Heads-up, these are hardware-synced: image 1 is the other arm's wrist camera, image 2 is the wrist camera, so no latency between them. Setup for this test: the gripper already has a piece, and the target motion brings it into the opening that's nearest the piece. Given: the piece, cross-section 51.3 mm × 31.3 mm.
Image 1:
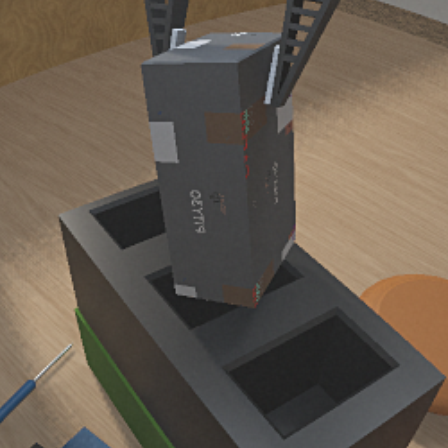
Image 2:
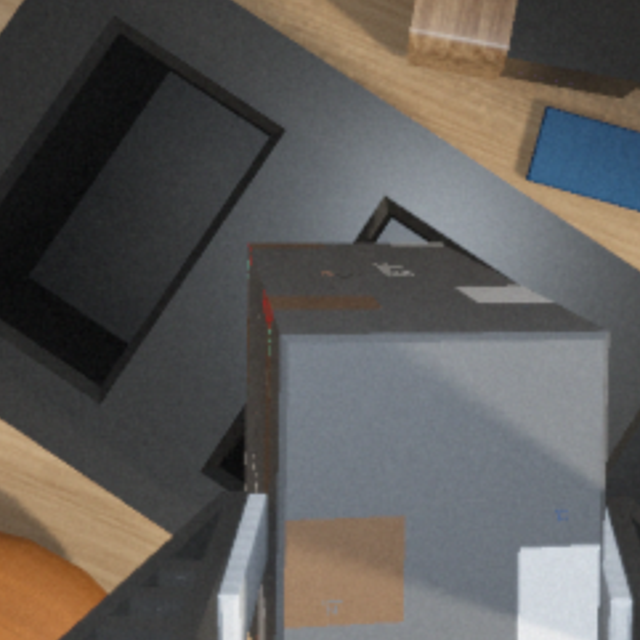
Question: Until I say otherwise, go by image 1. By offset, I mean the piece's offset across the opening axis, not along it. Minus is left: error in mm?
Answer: 6 mm

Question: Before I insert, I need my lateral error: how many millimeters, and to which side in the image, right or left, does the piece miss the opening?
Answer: 6 mm, right

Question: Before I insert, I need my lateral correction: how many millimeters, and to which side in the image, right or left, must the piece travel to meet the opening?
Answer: 6 mm, left

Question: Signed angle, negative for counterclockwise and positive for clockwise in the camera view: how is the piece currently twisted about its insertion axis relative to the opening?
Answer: -33°

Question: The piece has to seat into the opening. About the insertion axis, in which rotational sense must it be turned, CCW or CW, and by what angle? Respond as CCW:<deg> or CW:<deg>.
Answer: CW:33

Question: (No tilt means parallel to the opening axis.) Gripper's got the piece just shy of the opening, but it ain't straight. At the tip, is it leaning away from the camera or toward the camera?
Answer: Toward

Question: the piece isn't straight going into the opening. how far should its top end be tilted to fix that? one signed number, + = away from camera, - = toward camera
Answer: -9°

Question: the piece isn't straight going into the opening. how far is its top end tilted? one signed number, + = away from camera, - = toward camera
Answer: +9°

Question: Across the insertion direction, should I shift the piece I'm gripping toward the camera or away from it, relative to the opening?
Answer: I should shift it away from the camera.

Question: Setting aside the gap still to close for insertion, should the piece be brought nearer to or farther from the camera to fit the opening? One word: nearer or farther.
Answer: farther

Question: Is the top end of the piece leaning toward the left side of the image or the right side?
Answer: Left side
